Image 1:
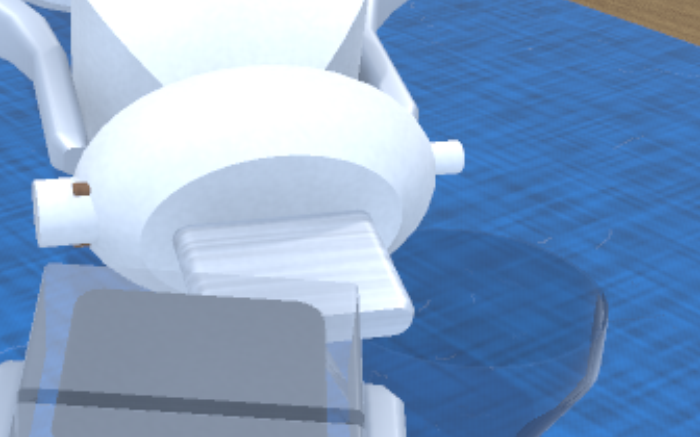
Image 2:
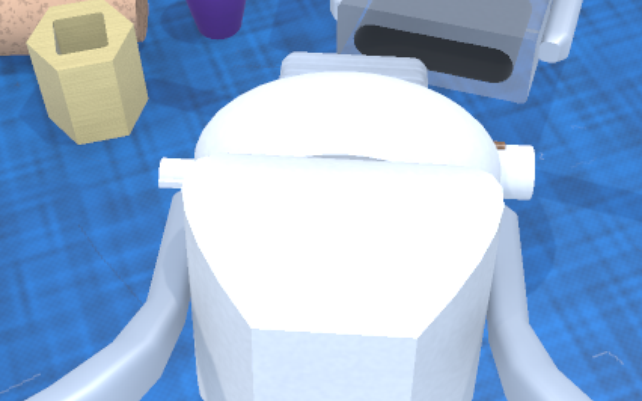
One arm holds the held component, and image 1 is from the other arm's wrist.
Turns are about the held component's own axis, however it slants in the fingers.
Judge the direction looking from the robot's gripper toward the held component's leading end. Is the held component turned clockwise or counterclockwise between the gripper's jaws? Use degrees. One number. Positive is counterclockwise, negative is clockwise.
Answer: 0.0
